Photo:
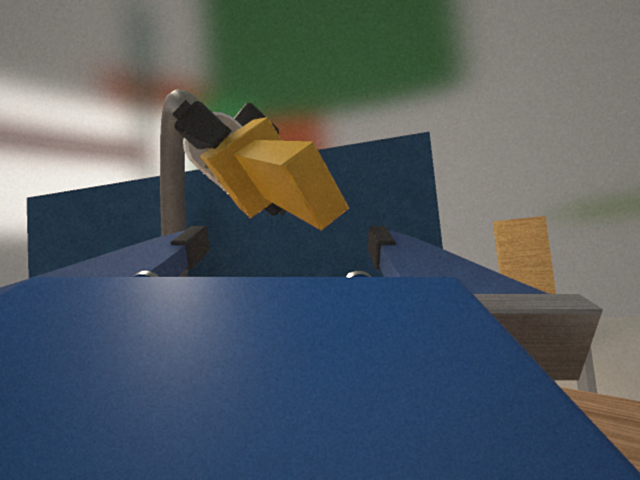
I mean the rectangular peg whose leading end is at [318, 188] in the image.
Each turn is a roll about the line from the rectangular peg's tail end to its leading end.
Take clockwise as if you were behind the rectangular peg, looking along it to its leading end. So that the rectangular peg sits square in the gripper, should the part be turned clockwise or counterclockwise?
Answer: Clockwise
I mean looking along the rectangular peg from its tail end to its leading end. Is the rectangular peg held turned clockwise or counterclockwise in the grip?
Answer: Counterclockwise
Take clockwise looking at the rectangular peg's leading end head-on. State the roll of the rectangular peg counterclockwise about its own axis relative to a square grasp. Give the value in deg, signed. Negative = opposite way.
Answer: -12
